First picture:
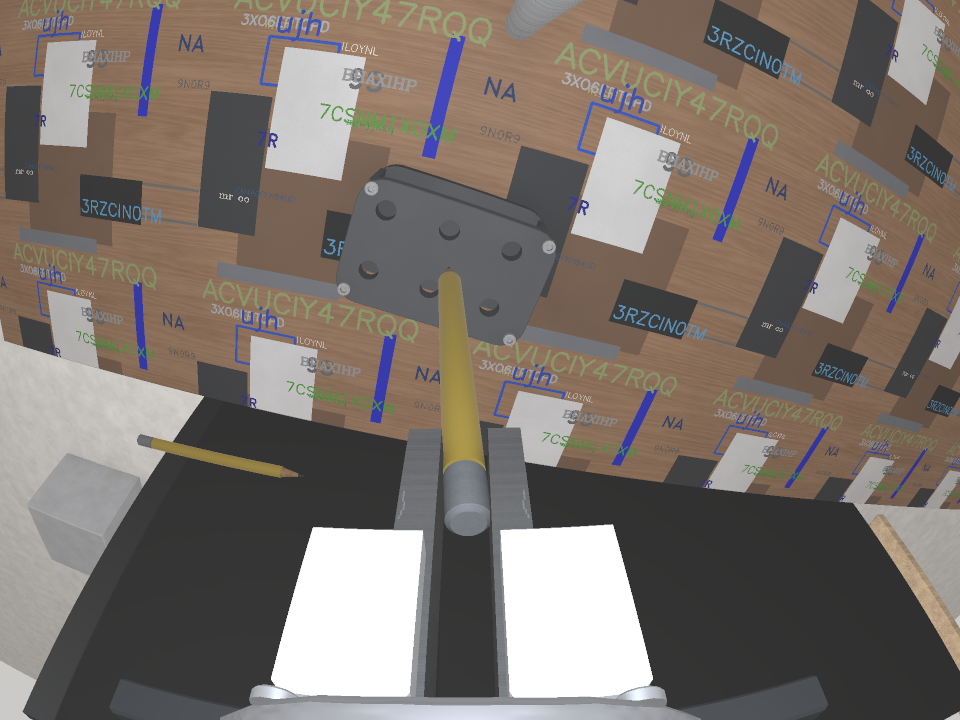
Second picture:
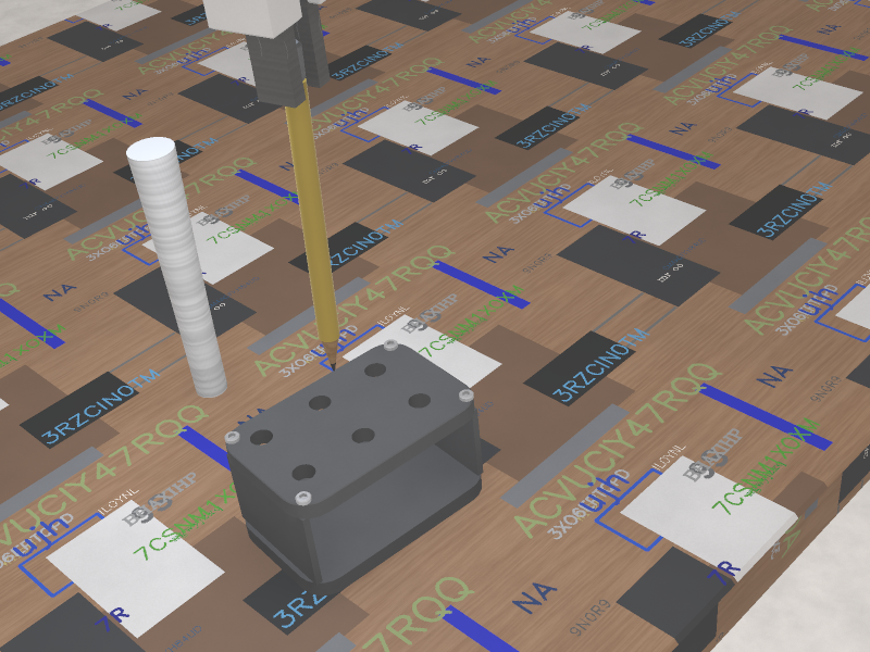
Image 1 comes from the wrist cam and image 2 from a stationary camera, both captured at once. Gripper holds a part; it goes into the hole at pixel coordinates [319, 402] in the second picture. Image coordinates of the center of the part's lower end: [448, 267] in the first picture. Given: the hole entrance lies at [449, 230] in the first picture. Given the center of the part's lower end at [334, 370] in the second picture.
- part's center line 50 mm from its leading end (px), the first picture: [452, 317]
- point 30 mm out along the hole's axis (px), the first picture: [447, 249]
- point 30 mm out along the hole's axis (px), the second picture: [309, 346]
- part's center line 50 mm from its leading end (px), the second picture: [319, 264]
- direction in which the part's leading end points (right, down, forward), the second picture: [0.07, 0.83, 0.56]
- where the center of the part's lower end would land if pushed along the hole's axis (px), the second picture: [341, 409]
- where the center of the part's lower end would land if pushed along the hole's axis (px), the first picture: [450, 252]

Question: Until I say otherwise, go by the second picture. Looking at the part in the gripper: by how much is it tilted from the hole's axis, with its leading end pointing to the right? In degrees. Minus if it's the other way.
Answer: -2

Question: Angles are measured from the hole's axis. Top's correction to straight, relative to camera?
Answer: 2° toward the camera.

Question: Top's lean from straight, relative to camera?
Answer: 2° away from the camera.

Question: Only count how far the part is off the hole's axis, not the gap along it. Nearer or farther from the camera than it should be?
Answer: nearer

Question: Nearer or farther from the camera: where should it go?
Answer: farther

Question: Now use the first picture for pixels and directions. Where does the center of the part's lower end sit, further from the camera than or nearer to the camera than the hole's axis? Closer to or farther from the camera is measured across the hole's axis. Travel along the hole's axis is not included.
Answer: further

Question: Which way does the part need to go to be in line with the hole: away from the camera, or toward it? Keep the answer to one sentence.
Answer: It needs to go toward the camera.
